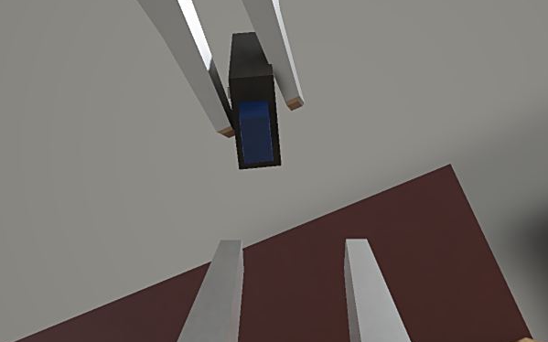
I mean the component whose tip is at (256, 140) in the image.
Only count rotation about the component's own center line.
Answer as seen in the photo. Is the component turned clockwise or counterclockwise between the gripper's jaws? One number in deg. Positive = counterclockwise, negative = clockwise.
-20
